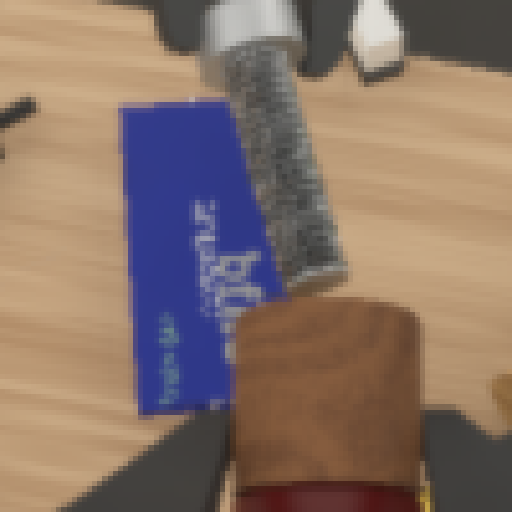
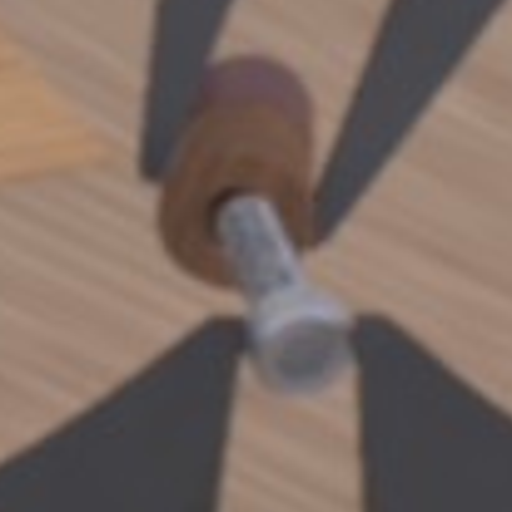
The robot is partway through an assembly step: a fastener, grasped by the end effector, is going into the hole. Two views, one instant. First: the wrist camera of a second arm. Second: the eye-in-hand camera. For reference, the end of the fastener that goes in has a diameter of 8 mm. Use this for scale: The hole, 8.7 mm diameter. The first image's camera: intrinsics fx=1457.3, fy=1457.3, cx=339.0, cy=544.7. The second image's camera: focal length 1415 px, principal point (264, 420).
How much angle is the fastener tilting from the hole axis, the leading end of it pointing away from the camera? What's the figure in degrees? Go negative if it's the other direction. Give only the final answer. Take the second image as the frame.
-4

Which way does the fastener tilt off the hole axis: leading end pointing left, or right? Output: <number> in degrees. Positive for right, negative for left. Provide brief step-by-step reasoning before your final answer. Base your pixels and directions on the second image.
Leading end at (245, 222)
30 mm back along its center line: (300, 347)
If it were straight, that would be at (233, 328)
The difference has a component of 68.9 px right
At about 8.77 px/mm, that's 68.9 / 8.77 = 7.9 mm
Its back end leans asin(7.9 / 30) = 15° that way, so its leading end points left
Answer: -15

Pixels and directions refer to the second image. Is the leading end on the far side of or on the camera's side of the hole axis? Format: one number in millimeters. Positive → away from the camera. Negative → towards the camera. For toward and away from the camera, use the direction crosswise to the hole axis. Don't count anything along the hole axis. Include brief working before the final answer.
The second image: leading end at (245, 222), hole at (234, 222)
The first image: leading end at (318, 285), hole at (326, 322)
Let g be the gap along the axis, d the offset away from the second image's camera, and s the offset to the right in the second image
s ≈ 1.5 mm
In the second image it looks -0.3 mm out along the axis: 0.4 g + 0.92 d - 0.01 s = -0.3
In the first image it looks 4.0 mm out along the axis: 0.96 g - 0.26 d + 0.07 s = 4.0
Solving: g = 3.6 mm, d = -1.9 mm
Answer: -1.9

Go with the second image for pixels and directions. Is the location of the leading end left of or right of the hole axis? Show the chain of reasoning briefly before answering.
Leading end at (245, 222), hole at (234, 222)
Gap along the axis ≈ 3.6 mm
Pushed straight in, it lands at (247, 211)
Its miss has a component of 11.1 px right
Scale that way ≈ 7.48 px/mm
Offset = 11.1 / 7.48 = 1.5 mm
Answer: right

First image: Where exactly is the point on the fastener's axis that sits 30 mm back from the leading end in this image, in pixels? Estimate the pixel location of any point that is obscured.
(245, 35)

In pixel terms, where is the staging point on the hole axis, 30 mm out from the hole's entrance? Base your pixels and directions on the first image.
(325, 65)

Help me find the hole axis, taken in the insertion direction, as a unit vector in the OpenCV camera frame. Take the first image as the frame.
[0.01, 0.99, -0.12]

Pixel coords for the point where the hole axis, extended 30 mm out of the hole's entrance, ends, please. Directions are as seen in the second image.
(220, 326)

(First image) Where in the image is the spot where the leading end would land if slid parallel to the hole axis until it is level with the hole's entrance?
(318, 317)
